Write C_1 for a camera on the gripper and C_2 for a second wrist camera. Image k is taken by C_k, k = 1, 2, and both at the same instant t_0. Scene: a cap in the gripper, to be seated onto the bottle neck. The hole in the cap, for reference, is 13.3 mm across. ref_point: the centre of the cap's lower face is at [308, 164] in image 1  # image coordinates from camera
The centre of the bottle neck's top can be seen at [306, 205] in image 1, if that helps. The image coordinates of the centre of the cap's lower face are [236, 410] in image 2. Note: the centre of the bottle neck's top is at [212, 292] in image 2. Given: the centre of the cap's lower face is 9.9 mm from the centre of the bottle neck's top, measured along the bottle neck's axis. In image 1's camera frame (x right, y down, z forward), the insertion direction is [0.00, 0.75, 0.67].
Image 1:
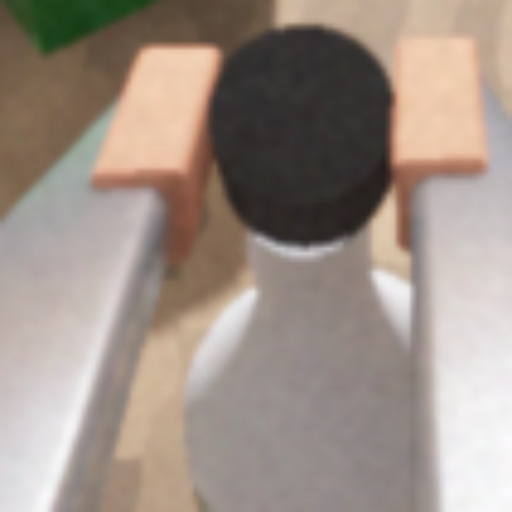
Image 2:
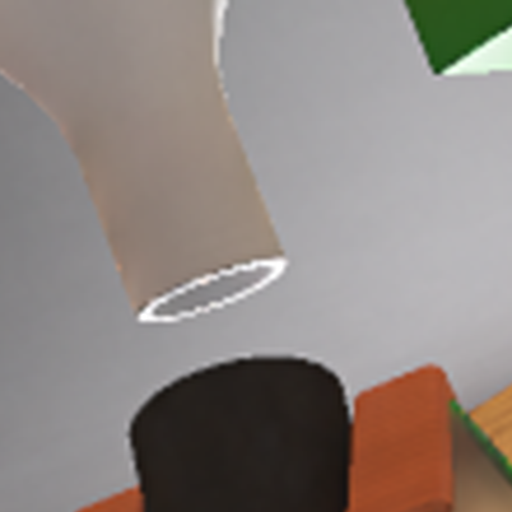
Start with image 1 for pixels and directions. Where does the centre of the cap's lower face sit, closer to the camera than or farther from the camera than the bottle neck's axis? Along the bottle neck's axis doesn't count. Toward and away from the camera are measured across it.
closer
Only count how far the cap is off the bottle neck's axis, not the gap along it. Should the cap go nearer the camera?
No
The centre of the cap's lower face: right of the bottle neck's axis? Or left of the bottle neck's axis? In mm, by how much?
right, 1 mm
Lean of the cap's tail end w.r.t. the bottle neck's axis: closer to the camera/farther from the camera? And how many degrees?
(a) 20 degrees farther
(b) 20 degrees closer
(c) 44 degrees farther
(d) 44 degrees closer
b
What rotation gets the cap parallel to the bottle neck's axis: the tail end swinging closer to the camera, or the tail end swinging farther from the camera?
farther
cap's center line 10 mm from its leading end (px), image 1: [304, 129]
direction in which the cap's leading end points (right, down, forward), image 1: [-0.05, 0.47, 0.88]
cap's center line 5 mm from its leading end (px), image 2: [250, 468]
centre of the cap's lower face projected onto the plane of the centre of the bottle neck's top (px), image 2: [192, 292]
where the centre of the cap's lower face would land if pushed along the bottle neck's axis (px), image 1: [315, 227]
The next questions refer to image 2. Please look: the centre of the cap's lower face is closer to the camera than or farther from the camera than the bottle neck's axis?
closer
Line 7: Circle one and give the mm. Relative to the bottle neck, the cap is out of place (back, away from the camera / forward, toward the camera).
Forward, toward the camera, 2 mm
